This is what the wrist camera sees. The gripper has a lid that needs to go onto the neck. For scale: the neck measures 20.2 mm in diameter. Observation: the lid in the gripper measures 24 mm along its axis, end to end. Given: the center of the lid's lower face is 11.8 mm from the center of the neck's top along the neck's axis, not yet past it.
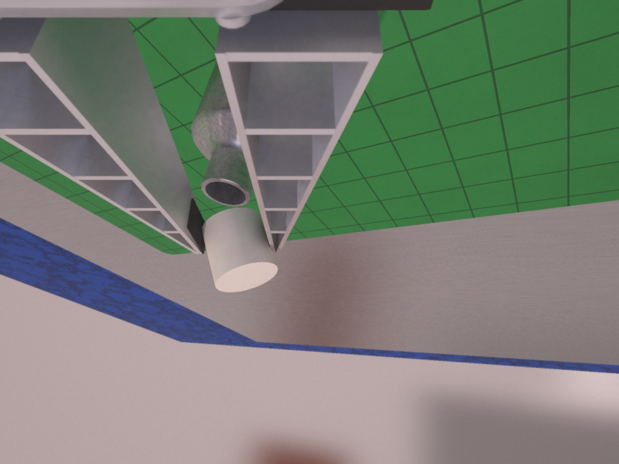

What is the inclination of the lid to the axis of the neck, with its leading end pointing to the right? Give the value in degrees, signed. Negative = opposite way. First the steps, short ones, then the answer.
Leading end at (231, 224)
20 mm back along its center line: (244, 268)
If it were straight, that would be at (218, 270)
The difference has a component of 23.9 px to the right
At about 2.7 px/mm, that's 23.9 / 2.7 = 8.9 mm
Its back end leans asin(8.9 / 20) = 26° that way, so its leading end points to the left
Answer: -26
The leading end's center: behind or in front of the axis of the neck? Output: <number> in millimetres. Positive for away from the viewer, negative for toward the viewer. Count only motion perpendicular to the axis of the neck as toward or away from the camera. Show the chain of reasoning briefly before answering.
Leading end at (231, 224), neck at (225, 193)
Gap along the axis ≈ 11.8 mm
Pushed straight on, it lands at (238, 199)
Its miss has a component of 1.9 px away from the viewer
Scale that way ≈ 1.21 px/mm
Offset = 1.9 / 1.21 = 1.6 mm
Answer: 1.6
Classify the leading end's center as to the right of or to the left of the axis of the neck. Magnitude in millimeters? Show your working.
Leading end at (231, 224), neck at (225, 193)
Gap along the axis ≈ 11.8 mm
Pushed straight on, it lands at (238, 199)
Its miss has a component of 14.3 px to the right
Scale that way ≈ 2.5 px/mm
Offset = 14.3 / 2.5 = 5.7 mm
Answer: 5.7 mm right
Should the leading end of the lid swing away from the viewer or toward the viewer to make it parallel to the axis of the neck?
toward
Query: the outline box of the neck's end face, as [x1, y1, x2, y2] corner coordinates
[202, 179, 249, 206]
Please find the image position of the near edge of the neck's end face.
(228, 181)
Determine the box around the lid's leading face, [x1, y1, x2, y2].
[201, 206, 260, 240]
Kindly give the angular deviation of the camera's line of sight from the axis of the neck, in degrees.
60
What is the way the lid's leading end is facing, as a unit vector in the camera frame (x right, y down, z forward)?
[-0.32, -0.84, 0.44]
